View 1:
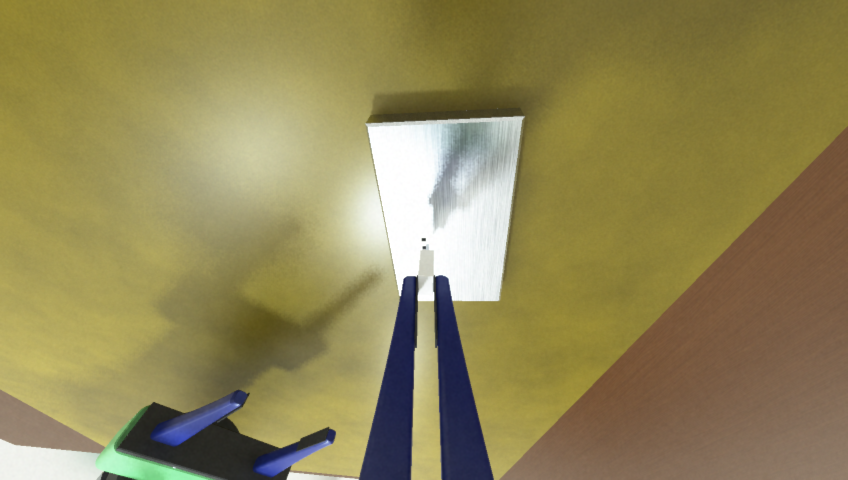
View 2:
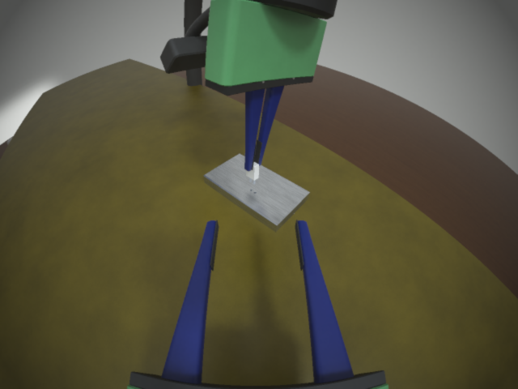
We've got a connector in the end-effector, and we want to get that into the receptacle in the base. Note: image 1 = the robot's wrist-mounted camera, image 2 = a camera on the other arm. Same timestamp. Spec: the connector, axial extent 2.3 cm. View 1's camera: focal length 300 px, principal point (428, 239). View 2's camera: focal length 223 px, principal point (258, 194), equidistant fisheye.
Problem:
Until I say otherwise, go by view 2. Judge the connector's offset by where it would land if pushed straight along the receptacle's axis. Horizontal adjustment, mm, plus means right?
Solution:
1.0 mm
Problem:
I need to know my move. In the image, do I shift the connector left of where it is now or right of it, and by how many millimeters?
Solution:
Right of it, 1.0 mm
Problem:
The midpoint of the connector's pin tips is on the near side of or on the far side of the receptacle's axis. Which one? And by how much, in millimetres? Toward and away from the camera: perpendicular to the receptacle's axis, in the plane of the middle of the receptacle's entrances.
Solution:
4.1 mm to the far side
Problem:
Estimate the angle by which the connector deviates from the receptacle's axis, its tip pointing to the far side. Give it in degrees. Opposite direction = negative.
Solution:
-3
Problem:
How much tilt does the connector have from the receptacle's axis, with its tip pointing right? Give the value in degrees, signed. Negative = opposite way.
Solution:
+1
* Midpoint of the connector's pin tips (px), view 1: (427, 249)
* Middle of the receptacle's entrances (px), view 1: (424, 243)
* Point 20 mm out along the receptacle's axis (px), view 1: (420, 273)
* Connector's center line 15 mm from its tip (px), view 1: (426, 271)
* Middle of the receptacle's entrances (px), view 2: (253, 191)
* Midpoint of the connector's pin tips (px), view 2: (252, 182)
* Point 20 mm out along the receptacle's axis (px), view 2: (253, 176)
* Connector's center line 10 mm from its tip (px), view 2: (252, 174)
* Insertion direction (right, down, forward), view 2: [-0.04, 0.71, 0.70]
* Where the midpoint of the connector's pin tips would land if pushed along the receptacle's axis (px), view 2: (252, 188)
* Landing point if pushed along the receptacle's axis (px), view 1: (428, 238)
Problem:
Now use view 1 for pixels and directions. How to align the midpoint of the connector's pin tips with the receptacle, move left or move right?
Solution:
Left
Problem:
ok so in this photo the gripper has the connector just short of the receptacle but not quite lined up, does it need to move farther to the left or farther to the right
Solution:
farther to the left
